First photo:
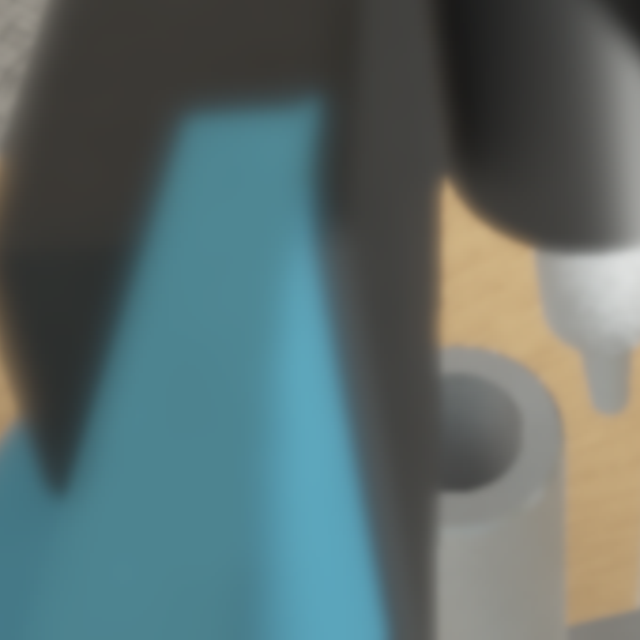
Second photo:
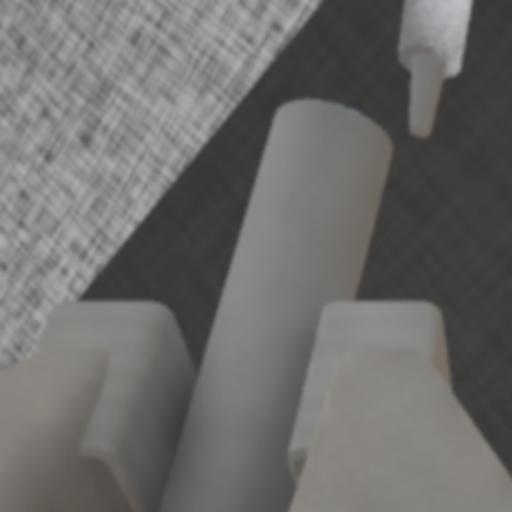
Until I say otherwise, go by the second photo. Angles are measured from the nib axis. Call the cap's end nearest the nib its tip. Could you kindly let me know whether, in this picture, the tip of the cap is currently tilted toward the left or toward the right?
The tip is tilted toward the right.
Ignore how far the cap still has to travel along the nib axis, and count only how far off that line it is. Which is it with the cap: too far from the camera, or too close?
Too far from the camera, 2.1 mm.
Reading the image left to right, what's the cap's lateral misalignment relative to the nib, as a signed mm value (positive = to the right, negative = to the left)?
-7.5 mm
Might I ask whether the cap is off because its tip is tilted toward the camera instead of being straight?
No
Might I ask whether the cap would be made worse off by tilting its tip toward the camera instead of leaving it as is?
No
